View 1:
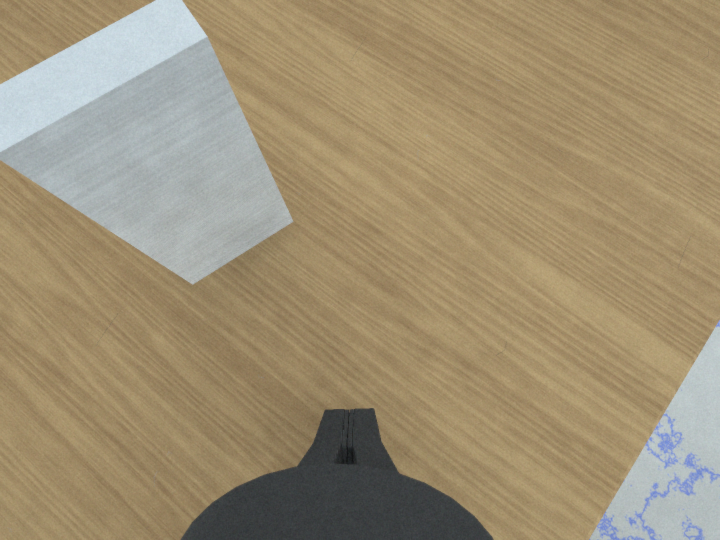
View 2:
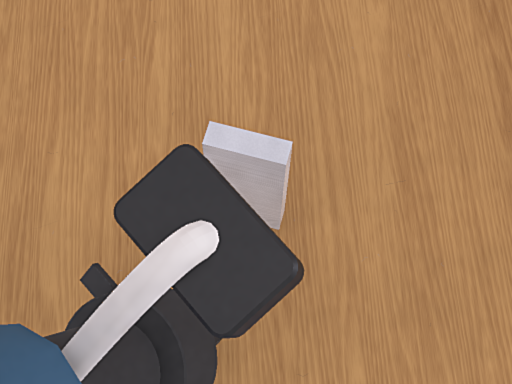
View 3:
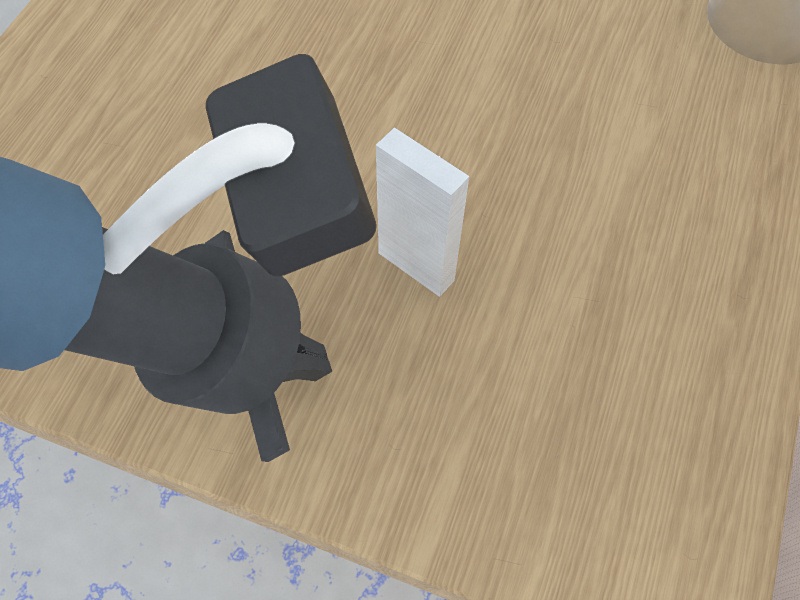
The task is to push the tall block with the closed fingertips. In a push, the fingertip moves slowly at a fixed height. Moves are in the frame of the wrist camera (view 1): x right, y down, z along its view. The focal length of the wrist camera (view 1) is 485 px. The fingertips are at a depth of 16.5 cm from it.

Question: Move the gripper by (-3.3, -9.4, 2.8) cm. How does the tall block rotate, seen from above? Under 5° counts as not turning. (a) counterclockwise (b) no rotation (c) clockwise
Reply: a
